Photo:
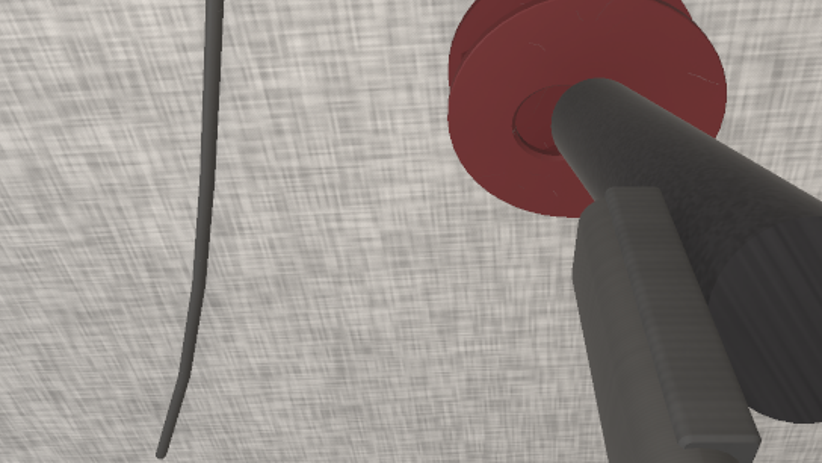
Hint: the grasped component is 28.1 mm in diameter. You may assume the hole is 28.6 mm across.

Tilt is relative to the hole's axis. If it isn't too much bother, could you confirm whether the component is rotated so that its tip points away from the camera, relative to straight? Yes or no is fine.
Yes

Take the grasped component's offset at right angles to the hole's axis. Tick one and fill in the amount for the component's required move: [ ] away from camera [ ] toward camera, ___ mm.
Away from camera, 7.9 mm

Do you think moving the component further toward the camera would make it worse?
Yes

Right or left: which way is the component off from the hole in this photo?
It's off to the right.

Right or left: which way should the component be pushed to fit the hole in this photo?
It should be pushed to the left.

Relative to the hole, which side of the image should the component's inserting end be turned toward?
Right

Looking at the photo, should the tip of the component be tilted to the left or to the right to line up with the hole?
To the right.

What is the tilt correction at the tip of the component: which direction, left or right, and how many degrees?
Right, 8.8°
